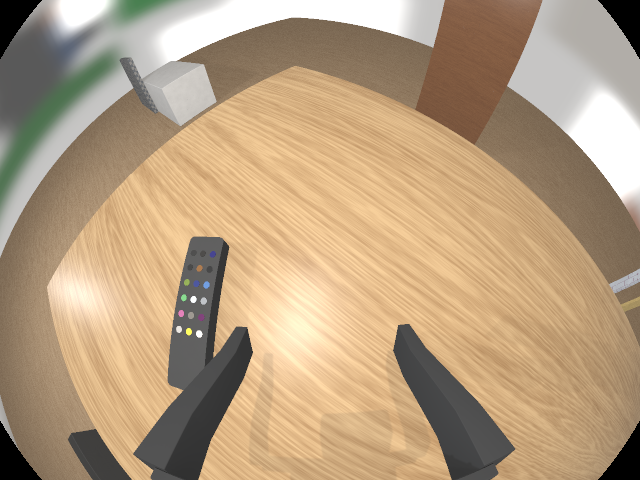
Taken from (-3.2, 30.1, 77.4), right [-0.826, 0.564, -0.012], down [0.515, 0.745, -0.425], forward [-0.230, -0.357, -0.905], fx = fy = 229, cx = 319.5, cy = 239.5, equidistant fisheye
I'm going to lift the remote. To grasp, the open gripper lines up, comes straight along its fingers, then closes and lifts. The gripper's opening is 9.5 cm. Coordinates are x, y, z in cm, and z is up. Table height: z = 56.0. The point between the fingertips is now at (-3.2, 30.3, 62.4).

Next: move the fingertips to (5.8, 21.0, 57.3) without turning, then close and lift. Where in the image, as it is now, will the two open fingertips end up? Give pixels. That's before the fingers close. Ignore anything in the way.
(158, 300) and (236, 308)

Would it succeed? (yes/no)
yes

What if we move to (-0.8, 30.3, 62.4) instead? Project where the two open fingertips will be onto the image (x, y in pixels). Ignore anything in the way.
(222, 356) and (366, 360)

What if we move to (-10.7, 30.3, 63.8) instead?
(346, 274) and (473, 267)

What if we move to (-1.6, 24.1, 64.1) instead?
(185, 269) and (322, 271)

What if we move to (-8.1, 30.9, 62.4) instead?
(318, 308) and (449, 299)
